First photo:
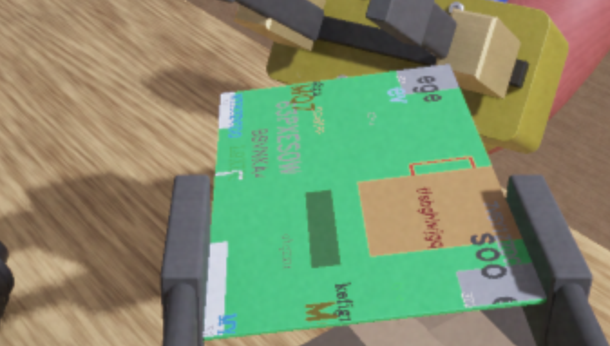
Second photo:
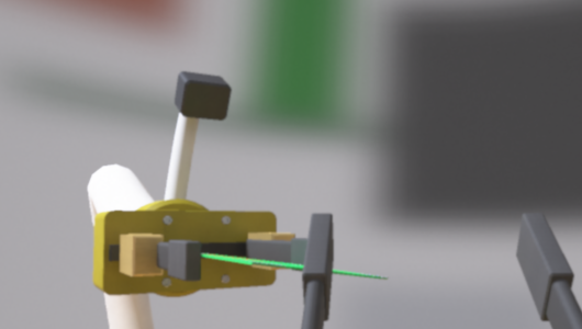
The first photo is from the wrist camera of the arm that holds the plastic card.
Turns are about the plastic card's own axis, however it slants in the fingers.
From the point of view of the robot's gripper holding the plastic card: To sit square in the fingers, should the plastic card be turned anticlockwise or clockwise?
clockwise
